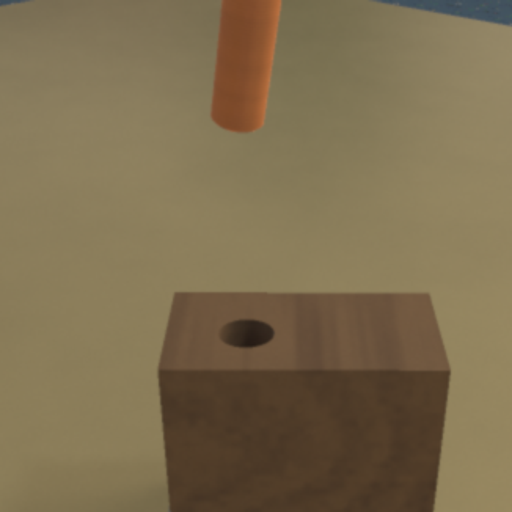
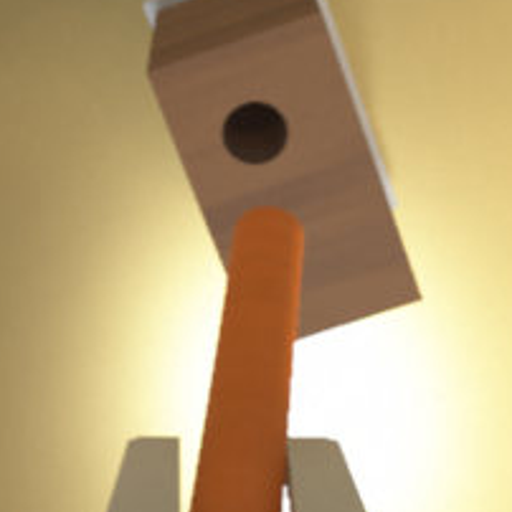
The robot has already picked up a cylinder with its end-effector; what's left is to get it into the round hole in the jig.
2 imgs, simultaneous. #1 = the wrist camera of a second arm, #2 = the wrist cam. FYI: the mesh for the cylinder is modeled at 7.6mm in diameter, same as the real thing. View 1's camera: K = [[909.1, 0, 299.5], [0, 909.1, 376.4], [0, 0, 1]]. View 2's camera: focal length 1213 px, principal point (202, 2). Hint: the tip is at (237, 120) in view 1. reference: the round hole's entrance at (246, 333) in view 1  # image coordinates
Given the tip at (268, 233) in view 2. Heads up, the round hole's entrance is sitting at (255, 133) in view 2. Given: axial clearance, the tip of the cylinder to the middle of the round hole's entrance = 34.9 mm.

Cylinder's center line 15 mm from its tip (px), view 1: (249, 16)
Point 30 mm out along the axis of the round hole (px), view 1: (242, 154)
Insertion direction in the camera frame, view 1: [-0.01, 0.84, 0.55]
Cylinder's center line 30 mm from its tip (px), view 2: (244, 436)
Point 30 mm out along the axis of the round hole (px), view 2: (266, 221)
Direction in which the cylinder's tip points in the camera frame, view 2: [0.12, -0.41, 0.90]
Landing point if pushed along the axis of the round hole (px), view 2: (255, 128)
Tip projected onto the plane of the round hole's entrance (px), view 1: (242, 332)
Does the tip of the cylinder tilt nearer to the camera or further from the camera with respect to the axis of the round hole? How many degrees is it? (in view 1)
Further, 10.8°
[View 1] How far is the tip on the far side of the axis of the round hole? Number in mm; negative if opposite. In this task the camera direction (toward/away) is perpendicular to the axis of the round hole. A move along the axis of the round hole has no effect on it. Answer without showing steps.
0.3
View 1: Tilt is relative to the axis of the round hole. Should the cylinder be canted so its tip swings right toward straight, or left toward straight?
Right
